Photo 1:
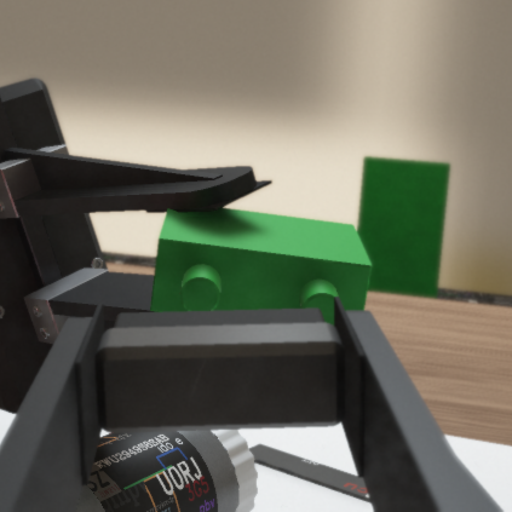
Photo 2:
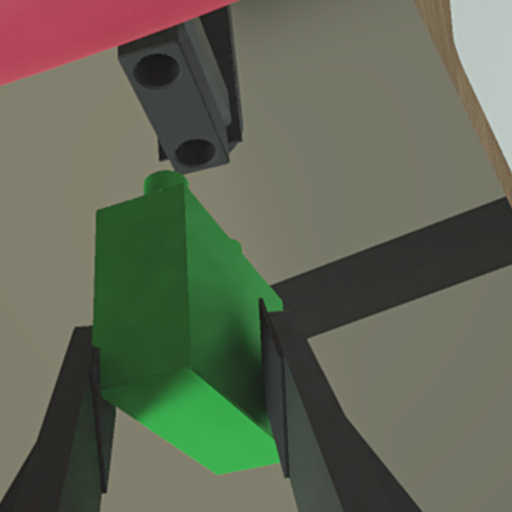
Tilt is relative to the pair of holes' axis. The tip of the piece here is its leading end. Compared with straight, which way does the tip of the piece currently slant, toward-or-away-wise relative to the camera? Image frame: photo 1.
Away from the camera
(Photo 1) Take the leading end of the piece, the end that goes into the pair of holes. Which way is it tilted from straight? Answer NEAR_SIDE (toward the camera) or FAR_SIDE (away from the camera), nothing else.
FAR_SIDE
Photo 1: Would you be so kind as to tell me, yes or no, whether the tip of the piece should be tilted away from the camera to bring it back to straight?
No
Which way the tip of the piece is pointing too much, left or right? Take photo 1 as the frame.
It points too much to the left.
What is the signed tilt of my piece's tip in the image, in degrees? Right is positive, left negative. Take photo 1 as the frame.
-2°
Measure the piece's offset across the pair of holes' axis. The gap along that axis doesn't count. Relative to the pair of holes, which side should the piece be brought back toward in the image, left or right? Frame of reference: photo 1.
Left
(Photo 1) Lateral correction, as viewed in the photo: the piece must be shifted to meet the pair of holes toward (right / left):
Left
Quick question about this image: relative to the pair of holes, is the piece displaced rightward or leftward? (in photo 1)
It's displaced rightward.
